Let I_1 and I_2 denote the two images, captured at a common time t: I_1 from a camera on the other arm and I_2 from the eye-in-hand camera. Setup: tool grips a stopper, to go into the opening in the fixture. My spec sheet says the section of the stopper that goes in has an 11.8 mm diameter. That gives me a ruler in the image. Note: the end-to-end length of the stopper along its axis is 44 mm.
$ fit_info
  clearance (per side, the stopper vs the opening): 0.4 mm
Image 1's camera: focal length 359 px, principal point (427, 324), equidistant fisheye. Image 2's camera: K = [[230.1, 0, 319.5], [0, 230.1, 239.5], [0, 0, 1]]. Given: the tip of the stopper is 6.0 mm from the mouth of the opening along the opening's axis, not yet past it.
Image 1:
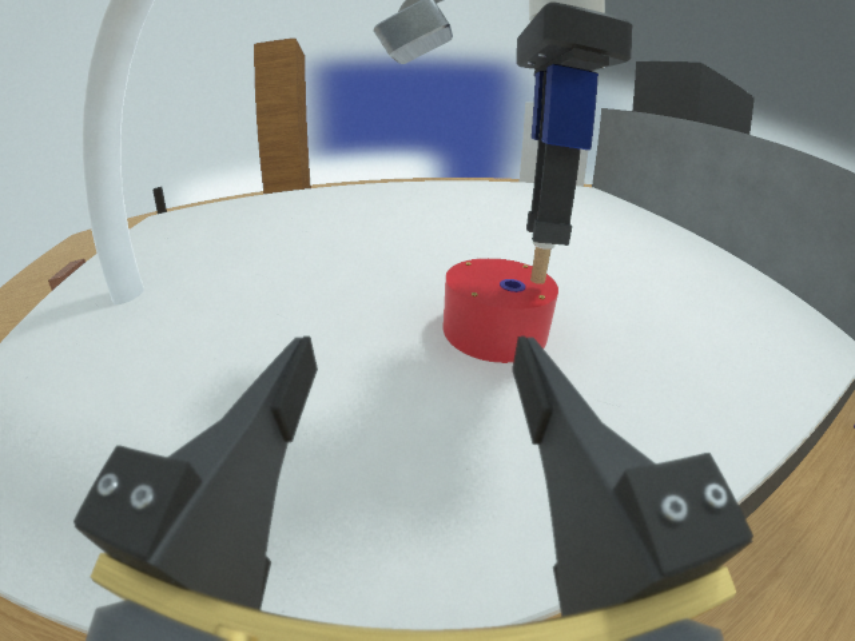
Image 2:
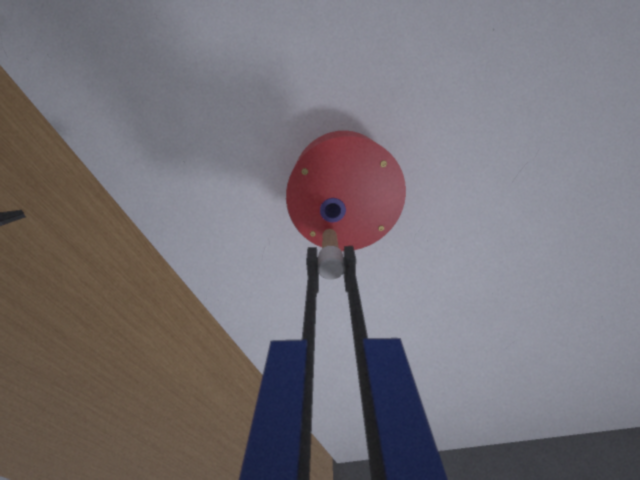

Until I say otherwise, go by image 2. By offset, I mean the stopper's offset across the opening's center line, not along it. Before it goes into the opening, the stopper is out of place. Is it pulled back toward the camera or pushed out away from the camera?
Pushed out
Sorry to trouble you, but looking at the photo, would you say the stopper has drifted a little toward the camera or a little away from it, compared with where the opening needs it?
away
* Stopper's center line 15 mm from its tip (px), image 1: (540, 262)
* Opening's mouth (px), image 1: (512, 284)
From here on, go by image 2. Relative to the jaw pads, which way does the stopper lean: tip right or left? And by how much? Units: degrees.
0 deg
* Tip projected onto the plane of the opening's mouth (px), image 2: (329, 231)
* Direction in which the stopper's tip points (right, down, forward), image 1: [-0.02, 0.84, 0.54]
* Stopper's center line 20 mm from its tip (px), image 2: (330, 249)
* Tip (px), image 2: (329, 235)
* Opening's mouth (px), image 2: (332, 210)
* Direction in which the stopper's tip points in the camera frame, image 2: [0.01, -0.50, 0.87]
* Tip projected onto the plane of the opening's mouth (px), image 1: (536, 287)
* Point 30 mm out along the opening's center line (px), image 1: (518, 247)
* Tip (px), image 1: (537, 280)
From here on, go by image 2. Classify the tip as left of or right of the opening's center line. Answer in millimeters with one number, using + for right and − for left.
-3.7
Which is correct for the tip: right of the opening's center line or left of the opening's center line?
Left
